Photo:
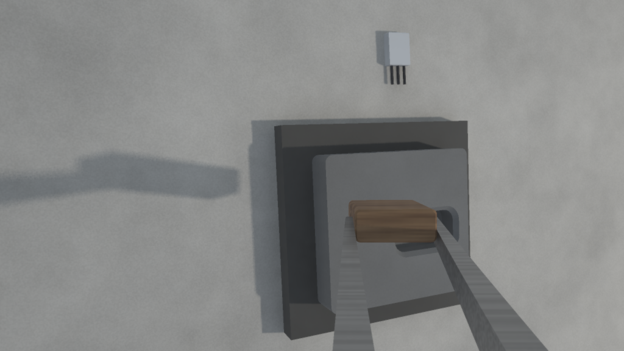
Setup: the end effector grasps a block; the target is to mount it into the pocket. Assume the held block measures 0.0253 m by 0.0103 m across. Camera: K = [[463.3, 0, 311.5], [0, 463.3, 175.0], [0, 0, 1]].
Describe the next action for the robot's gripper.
Swing the block's rear end 5° up in the image and 23° farther from the camera, pivoting on its leading end. Roll it 2° counterclockwise, as seen from its rear end. Shift the block 2.7 mm down in the image and 38.7 mm farther from the camera. Then guide it straight in.
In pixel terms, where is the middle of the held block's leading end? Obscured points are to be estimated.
(382, 213)
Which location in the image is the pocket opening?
(427, 231)
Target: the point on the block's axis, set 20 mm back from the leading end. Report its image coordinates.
(389, 220)
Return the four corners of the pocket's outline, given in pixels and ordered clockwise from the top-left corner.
(396, 216), (455, 209), (456, 245), (397, 254)
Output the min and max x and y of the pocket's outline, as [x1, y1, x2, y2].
[396, 209, 456, 254]
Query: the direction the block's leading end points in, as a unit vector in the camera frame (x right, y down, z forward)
[0.02, -0.04, 1.00]
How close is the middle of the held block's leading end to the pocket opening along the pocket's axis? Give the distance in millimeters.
21.5 mm
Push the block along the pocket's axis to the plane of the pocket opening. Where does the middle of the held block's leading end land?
(355, 207)
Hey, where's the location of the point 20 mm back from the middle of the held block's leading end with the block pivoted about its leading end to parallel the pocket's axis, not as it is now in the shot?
(413, 220)
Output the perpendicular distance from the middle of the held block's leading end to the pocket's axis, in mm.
38.8
